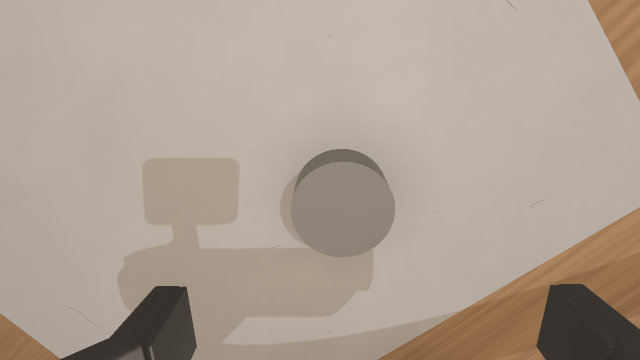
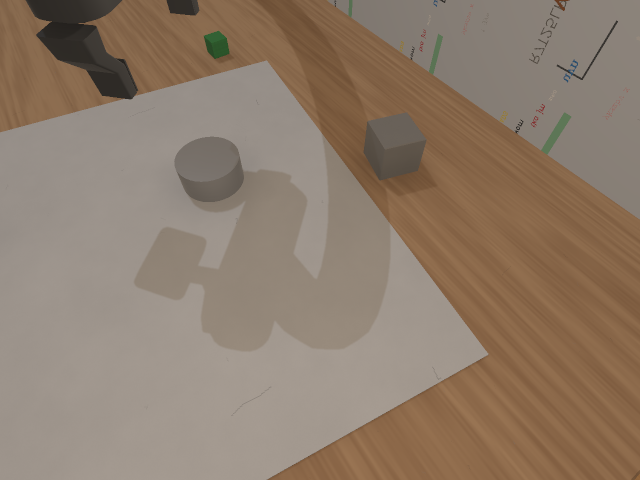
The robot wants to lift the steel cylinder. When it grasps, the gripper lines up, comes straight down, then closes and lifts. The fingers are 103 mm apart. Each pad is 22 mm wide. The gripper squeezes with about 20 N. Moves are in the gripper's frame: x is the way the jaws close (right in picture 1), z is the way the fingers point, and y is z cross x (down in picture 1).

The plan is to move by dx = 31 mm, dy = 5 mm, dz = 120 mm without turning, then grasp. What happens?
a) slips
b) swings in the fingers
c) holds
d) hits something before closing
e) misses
d

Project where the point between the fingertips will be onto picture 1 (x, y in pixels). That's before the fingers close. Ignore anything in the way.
[396, 187]

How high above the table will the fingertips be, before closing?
15 mm

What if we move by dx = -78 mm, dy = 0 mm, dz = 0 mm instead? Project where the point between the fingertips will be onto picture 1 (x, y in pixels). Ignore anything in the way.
[105, 317]

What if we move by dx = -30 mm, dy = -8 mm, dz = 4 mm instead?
[264, 287]

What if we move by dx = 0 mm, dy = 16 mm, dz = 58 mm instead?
[351, 256]

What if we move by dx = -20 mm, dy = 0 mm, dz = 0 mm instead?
[296, 316]
